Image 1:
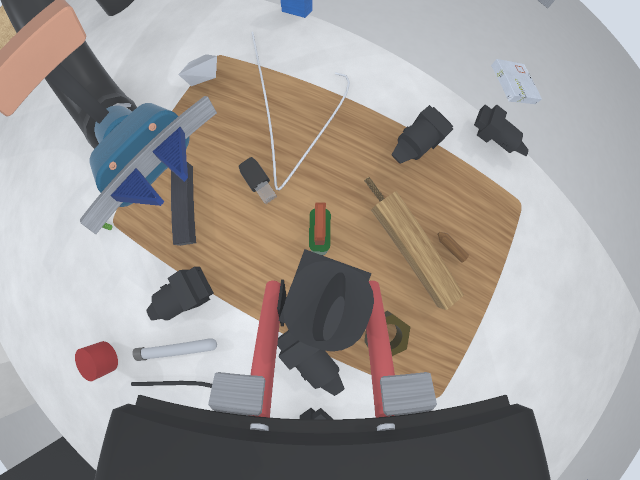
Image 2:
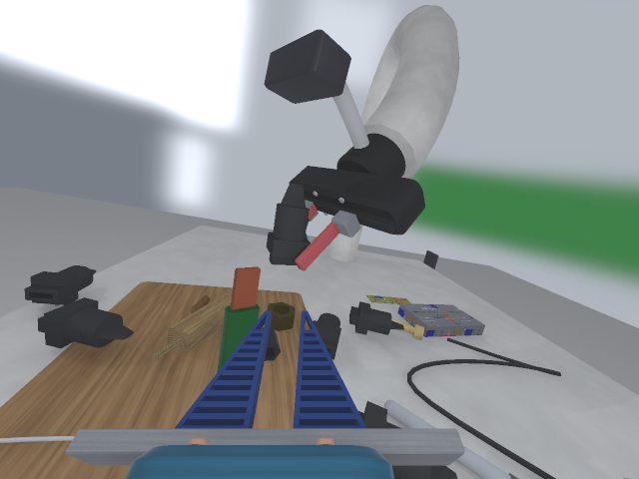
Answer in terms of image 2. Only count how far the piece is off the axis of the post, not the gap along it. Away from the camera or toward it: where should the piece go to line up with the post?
Toward it
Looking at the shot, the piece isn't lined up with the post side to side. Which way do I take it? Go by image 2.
Left
